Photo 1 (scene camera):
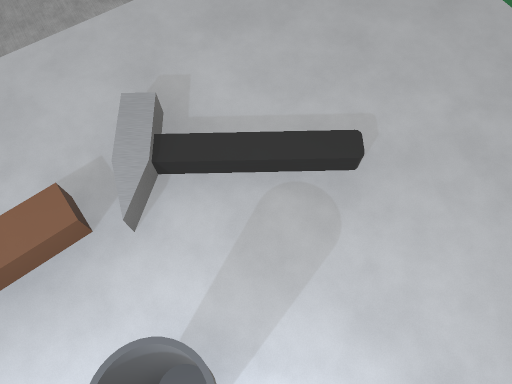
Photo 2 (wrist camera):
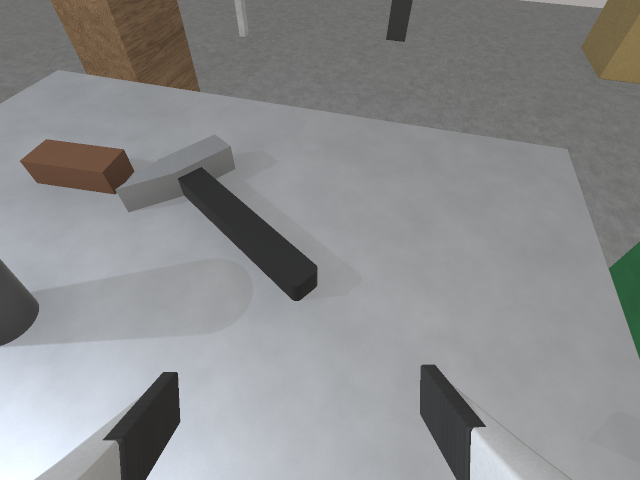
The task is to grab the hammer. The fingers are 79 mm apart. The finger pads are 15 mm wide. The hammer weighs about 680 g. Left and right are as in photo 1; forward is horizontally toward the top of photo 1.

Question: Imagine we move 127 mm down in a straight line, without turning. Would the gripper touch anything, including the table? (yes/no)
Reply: yes
